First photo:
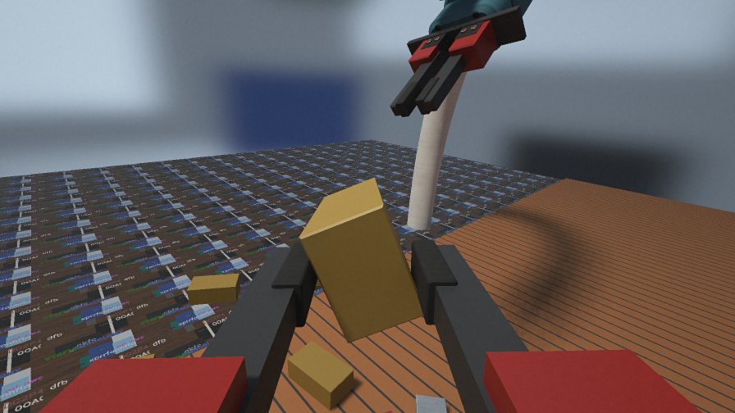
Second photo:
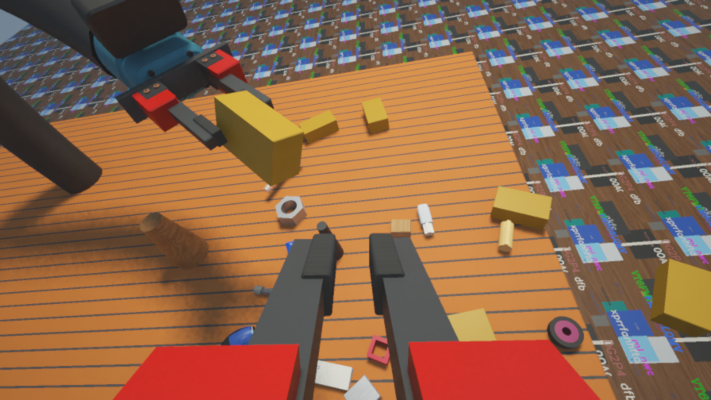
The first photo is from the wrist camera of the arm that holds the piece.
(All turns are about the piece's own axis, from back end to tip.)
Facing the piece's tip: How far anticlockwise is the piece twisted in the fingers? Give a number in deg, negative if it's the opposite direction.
-21.0

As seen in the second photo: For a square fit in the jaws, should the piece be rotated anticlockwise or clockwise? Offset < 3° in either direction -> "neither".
anticlockwise

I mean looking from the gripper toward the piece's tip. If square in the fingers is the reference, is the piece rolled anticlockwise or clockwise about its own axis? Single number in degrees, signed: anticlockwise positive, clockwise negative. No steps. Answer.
21.0
